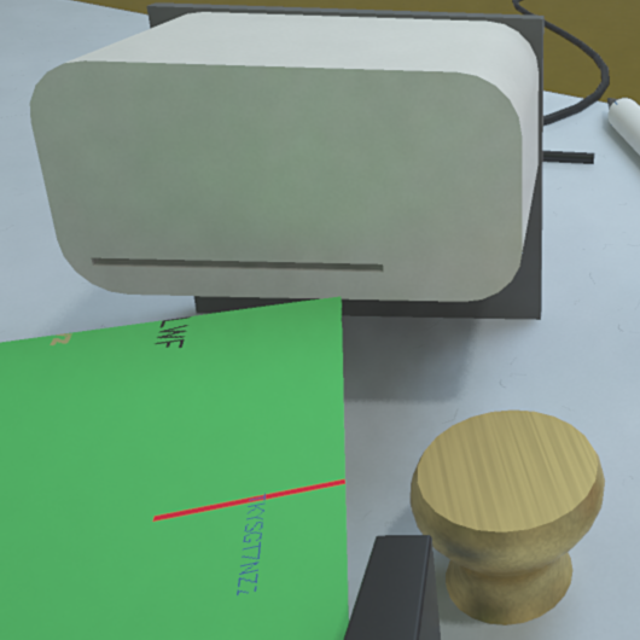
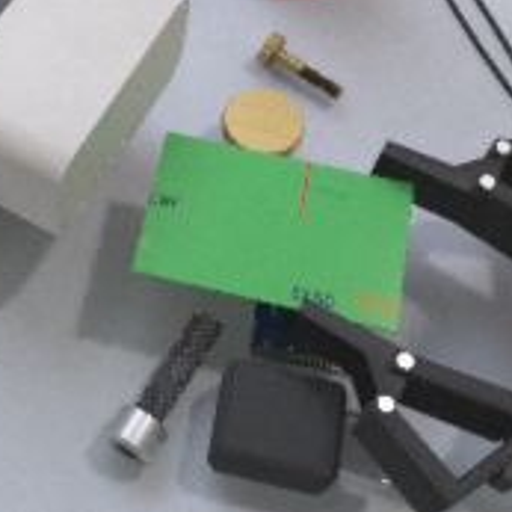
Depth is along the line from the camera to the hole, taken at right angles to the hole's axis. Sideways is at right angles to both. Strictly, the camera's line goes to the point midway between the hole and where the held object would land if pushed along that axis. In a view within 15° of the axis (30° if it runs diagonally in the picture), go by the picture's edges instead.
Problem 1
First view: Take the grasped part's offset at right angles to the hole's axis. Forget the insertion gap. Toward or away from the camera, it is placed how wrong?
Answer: Too far away from the camera

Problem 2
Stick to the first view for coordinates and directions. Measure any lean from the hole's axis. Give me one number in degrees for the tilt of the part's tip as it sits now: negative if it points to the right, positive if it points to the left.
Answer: +12°

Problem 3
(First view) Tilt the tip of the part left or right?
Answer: Right

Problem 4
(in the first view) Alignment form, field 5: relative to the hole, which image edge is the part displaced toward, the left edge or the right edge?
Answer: Left edge

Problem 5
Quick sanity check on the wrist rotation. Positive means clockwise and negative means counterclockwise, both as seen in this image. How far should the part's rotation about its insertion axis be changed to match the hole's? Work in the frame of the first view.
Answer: 2°

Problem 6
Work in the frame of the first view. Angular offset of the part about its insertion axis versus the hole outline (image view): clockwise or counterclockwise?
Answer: counterclockwise

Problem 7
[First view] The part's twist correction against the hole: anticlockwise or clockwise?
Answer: The twist correction is clockwise.
